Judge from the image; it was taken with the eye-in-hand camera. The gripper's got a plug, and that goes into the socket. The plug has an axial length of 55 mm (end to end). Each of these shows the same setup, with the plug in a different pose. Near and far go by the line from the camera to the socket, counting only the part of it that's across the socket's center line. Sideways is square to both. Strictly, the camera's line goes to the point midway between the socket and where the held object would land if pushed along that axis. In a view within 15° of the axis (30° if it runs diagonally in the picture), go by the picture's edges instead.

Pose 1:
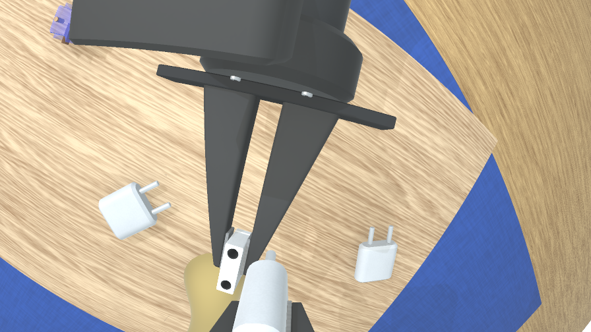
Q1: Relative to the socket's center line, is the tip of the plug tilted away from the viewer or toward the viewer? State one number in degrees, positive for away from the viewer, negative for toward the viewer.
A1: -6
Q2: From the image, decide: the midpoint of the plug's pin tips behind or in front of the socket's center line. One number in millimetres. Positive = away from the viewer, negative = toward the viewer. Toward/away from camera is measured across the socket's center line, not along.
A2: -15.7
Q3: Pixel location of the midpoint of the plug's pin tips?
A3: (272, 271)

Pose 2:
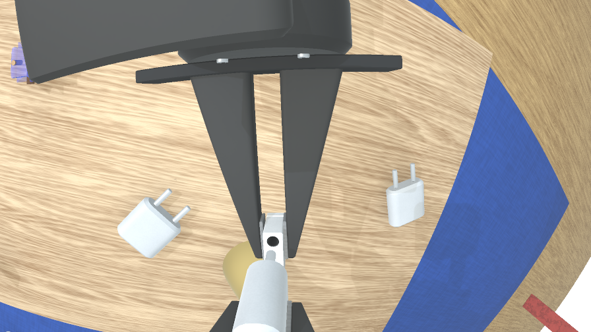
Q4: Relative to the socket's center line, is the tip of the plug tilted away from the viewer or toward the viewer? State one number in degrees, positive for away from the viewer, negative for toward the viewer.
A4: 0
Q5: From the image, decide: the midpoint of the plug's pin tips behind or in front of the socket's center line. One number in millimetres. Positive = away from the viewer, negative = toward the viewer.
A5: 0.0
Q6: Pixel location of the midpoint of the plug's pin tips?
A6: (272, 271)

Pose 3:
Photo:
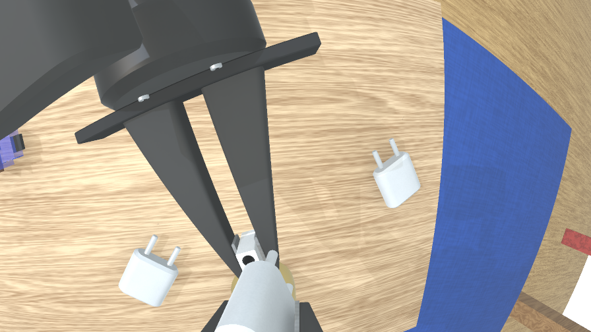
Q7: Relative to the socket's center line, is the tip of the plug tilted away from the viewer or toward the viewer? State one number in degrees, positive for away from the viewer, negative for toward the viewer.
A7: -5
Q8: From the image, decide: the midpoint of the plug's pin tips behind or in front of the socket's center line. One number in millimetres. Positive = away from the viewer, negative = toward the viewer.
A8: -5.7
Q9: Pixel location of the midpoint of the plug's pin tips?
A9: (281, 270)

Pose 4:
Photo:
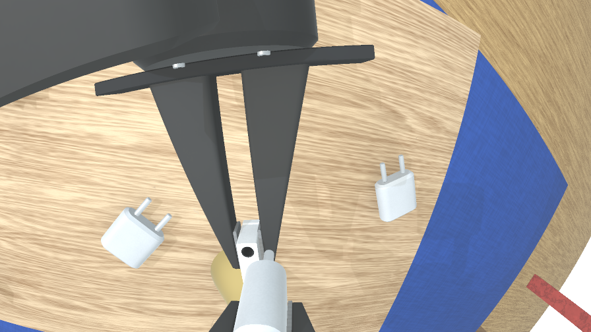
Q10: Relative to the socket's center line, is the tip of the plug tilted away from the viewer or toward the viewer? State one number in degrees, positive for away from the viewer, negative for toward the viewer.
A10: 1
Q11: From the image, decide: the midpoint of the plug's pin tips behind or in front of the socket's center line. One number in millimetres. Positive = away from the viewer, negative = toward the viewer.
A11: -2.2
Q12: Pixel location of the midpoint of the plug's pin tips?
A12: (270, 270)

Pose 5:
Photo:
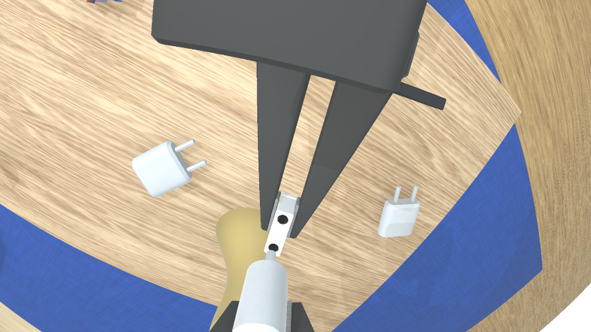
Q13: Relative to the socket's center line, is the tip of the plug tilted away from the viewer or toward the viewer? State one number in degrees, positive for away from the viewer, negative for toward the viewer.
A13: 5
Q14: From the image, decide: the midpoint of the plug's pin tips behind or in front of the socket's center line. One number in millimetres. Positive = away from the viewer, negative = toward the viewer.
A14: 1.0
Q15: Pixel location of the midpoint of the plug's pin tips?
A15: (272, 271)

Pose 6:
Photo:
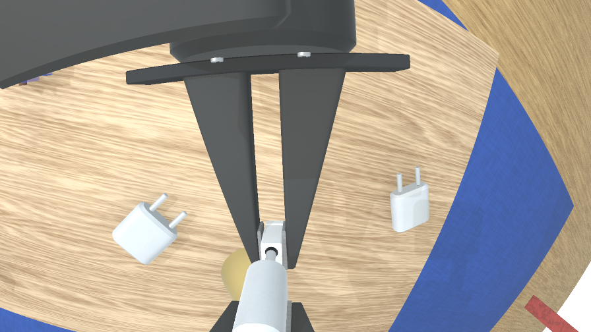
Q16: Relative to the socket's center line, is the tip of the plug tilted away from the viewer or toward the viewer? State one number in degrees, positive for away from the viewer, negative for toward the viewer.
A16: 0
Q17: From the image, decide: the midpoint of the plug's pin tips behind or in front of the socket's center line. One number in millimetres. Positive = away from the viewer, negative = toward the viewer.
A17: -0.3
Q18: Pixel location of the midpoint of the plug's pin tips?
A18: (272, 271)

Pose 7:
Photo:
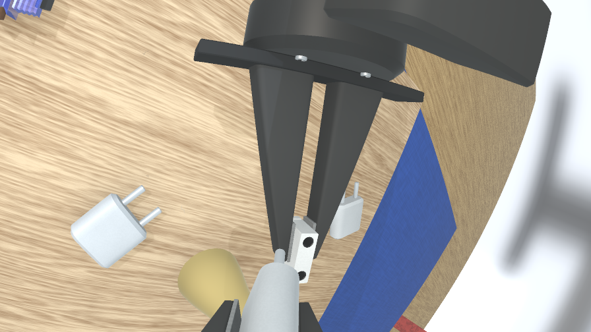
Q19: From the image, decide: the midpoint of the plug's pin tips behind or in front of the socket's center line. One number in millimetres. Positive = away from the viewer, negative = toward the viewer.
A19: -12.1
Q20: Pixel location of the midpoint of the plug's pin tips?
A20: (273, 267)

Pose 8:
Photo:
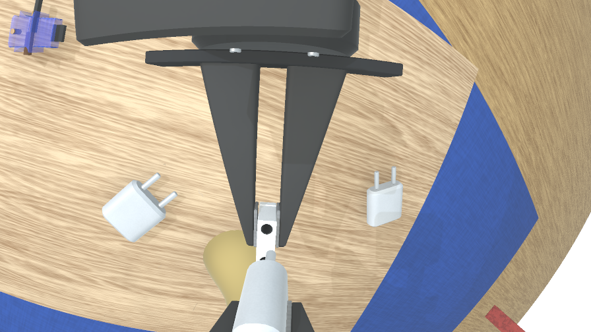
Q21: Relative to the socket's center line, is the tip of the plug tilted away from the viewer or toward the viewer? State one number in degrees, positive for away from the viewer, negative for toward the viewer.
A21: 0
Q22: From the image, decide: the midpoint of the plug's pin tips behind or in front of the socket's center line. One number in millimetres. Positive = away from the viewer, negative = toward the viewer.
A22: 2.8
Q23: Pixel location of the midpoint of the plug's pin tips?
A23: (272, 271)
